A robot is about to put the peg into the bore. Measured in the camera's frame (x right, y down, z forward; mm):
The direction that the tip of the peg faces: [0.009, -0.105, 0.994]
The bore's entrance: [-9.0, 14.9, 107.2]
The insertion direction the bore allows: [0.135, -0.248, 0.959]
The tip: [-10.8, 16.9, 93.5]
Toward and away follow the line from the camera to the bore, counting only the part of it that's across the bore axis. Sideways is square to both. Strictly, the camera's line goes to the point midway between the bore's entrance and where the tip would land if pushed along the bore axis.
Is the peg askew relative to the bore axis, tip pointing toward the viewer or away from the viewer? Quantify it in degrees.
Away, 11 deg
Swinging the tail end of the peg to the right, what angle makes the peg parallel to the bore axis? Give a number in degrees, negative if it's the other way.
-2
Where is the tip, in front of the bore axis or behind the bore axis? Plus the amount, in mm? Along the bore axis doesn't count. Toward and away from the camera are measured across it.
In front, 1.4 mm
